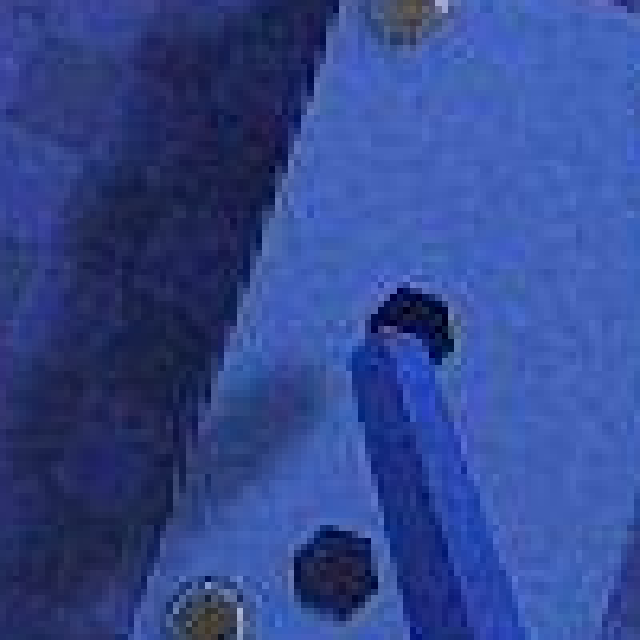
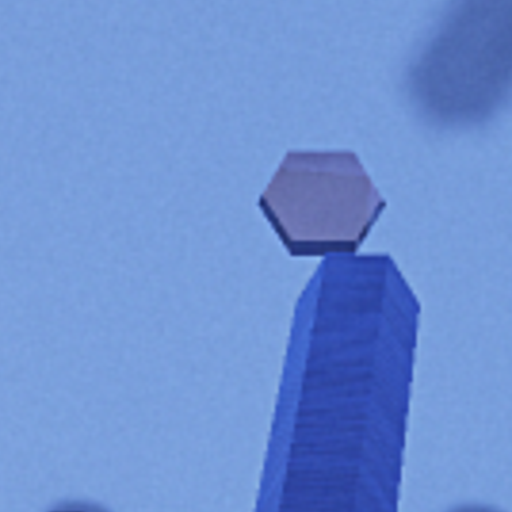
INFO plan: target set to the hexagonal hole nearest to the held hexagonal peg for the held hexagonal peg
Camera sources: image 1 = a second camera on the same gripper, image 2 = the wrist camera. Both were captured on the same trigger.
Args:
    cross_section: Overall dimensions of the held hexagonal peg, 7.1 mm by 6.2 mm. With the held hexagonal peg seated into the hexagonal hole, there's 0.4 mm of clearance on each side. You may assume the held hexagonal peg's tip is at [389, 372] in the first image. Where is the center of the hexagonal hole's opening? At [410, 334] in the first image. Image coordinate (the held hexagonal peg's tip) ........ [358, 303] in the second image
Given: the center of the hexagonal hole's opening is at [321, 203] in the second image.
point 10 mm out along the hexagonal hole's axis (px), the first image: [418, 369]
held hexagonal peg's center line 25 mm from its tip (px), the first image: [422, 485]
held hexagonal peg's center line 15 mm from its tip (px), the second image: [338, 427]
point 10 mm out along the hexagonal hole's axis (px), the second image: [314, 273]
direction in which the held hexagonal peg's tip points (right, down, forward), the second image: [0.06, -0.57, 0.82]
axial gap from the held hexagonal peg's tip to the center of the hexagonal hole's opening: 13.7 mm
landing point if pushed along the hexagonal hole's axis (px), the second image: [364, 204]
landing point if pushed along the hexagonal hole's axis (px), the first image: [381, 324]
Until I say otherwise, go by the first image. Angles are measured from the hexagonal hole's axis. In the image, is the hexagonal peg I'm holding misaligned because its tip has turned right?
No
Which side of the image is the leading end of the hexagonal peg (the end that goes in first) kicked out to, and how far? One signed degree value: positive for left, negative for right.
2°
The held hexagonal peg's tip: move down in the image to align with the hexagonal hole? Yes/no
yes
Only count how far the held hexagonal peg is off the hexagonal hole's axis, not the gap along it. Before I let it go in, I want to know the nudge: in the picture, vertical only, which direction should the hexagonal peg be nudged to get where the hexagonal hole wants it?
Down
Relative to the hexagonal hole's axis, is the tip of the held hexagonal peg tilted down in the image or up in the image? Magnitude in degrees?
1° up
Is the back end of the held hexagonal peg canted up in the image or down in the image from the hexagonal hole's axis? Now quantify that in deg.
1° down
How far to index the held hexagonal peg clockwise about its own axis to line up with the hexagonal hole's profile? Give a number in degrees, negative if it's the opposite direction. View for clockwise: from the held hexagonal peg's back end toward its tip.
0
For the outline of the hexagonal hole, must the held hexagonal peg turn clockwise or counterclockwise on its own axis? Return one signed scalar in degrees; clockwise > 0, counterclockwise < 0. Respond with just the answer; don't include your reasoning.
0
